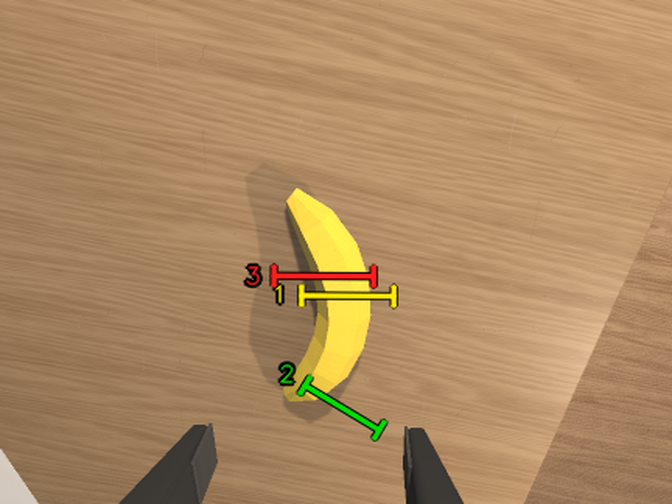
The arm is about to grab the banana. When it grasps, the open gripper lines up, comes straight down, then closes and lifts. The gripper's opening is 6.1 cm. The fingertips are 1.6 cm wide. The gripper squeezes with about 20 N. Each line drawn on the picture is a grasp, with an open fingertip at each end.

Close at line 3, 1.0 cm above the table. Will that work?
Yes
